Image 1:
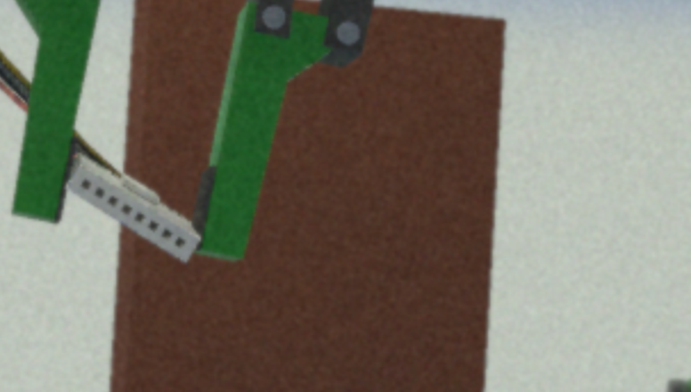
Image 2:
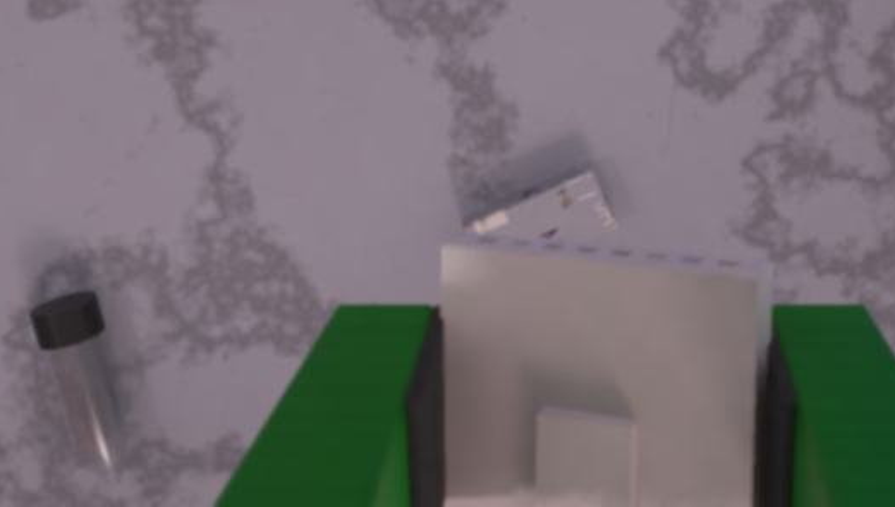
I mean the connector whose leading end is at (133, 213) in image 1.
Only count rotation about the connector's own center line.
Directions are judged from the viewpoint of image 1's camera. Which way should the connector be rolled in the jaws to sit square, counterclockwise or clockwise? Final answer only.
counterclockwise
